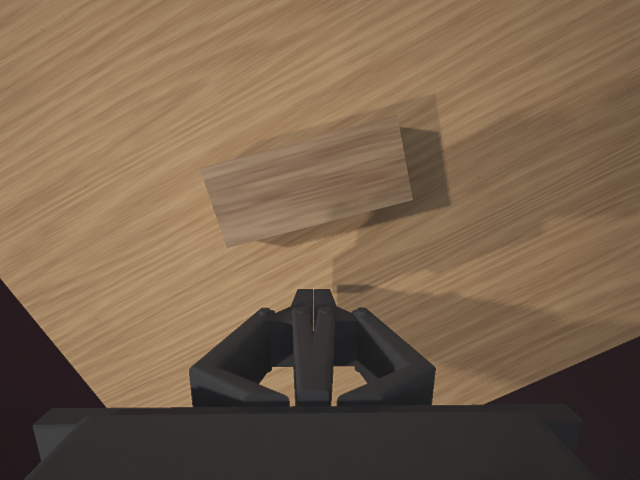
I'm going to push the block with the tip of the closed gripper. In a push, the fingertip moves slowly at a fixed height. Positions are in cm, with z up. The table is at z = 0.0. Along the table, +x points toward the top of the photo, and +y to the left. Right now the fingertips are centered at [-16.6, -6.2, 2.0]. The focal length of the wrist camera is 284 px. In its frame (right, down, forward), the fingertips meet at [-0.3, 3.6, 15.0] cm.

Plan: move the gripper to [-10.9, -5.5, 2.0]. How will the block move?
It slides, and turns clockwise by about 15° (seen from above).
